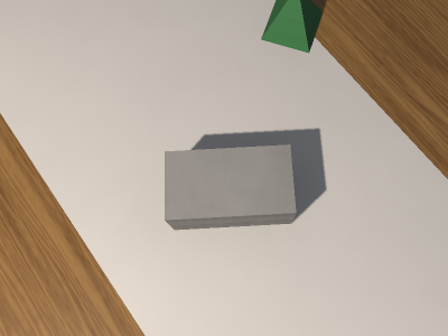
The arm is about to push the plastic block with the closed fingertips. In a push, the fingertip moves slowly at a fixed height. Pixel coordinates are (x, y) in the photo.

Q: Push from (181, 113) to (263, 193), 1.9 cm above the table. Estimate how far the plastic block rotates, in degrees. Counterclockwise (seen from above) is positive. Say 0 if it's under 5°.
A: -33
